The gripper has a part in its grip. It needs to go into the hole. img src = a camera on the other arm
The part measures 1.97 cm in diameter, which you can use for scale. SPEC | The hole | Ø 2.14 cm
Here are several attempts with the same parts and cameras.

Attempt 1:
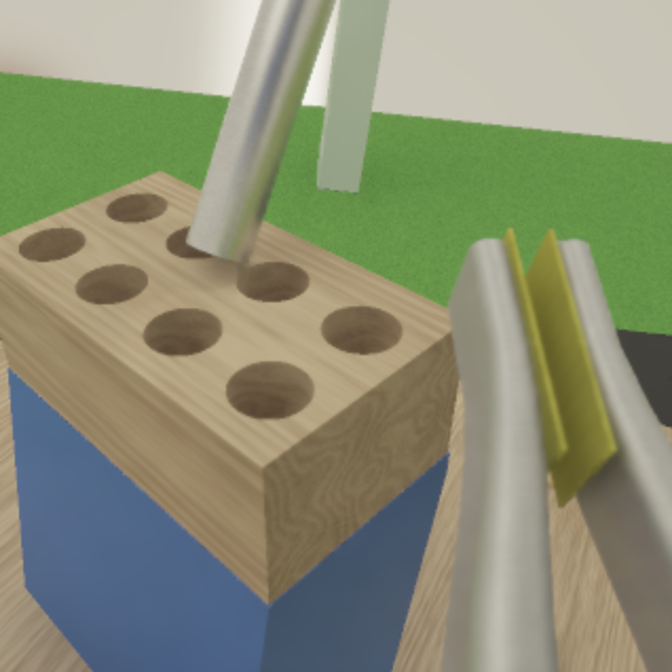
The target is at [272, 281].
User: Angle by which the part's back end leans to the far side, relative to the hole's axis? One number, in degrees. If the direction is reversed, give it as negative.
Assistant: 24.0
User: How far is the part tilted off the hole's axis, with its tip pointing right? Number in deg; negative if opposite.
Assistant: -21.4
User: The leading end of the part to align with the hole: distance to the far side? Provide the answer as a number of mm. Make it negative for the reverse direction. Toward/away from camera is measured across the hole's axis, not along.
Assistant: -9
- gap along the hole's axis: 6 mm

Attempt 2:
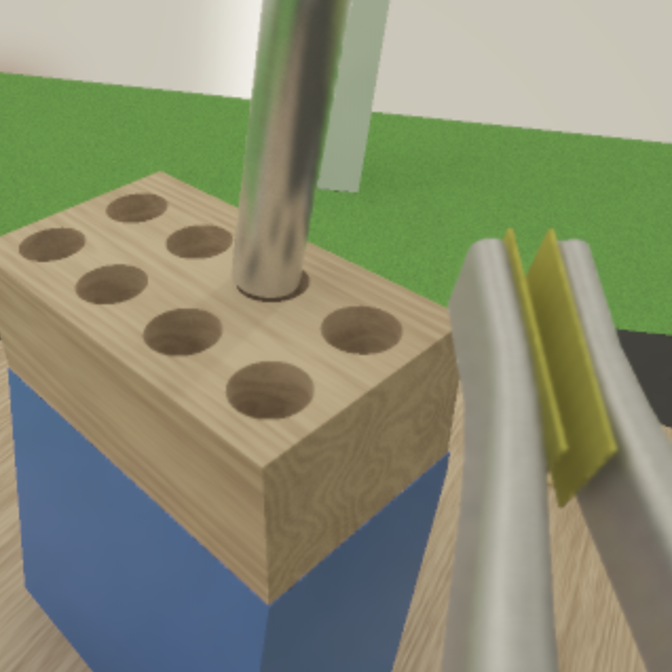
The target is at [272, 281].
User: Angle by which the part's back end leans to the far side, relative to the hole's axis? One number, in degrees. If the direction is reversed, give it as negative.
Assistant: -4.3
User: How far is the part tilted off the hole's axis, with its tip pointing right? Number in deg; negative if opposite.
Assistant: -8.5
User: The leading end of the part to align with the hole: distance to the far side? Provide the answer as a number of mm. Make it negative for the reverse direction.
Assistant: 2
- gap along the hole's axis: 3 mm

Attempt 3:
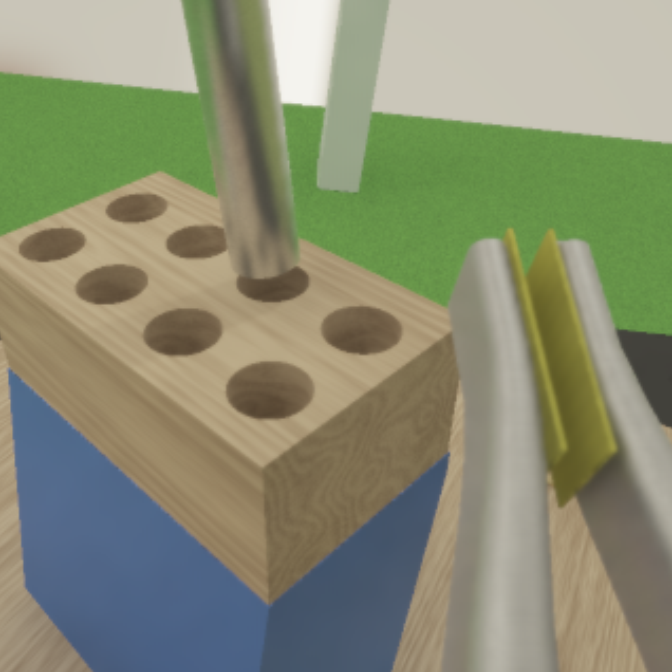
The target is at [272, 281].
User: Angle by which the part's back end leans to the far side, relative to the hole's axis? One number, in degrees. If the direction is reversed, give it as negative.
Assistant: 0.3
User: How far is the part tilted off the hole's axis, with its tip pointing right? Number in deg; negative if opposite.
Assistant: 5.8
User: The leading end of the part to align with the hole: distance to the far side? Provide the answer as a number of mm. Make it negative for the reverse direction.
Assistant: 3
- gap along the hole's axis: 10 mm

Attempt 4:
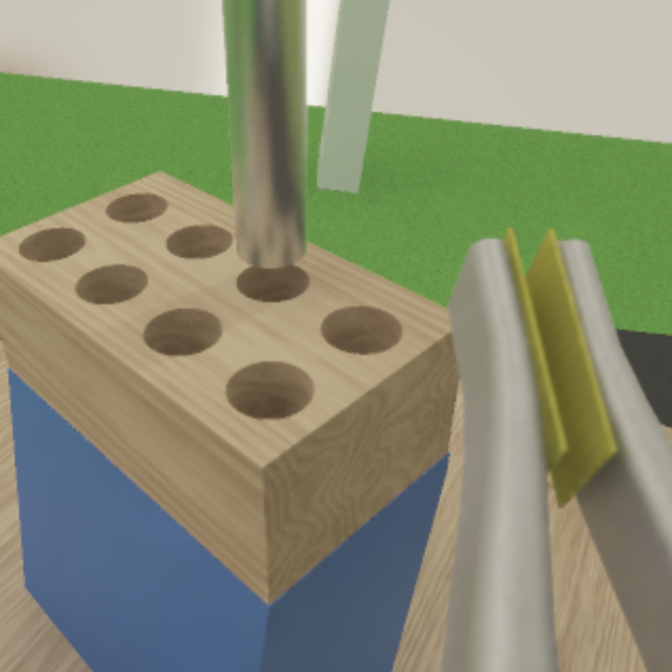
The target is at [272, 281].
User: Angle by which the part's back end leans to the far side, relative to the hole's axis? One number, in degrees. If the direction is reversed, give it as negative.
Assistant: 0.0
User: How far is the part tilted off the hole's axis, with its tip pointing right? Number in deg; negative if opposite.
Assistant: 0.0
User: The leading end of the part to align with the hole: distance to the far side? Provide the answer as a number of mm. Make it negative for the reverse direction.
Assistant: 0
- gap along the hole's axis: 11 mm

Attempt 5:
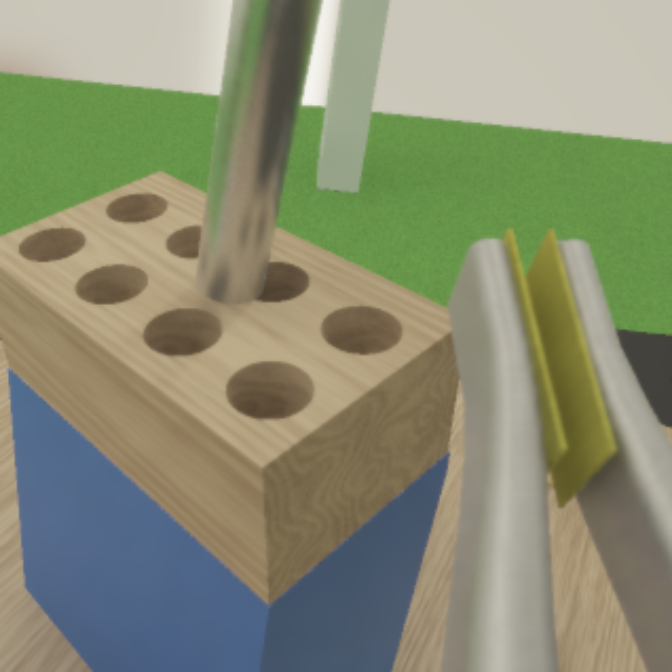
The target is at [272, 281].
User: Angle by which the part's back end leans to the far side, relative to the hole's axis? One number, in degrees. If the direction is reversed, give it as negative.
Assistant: -4.2
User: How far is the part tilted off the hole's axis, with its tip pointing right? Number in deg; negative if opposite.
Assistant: -11.1
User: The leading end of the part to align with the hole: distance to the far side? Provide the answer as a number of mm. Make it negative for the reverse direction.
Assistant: 3
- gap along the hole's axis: 2 mm

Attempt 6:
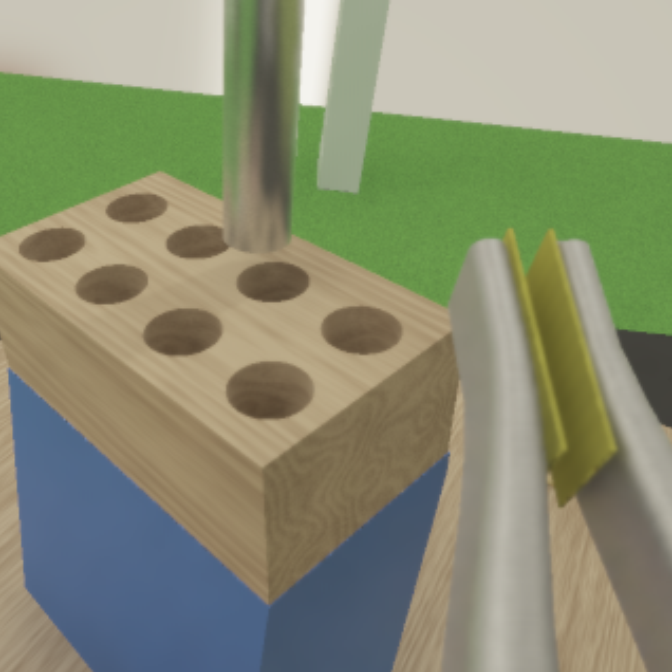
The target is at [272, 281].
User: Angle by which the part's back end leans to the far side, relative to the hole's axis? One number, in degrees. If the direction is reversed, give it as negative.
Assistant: 1.5
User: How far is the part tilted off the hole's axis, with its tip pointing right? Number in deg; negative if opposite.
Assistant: -3.7
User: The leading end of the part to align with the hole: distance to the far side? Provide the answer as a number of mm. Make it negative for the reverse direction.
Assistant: -6
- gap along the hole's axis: 12 mm
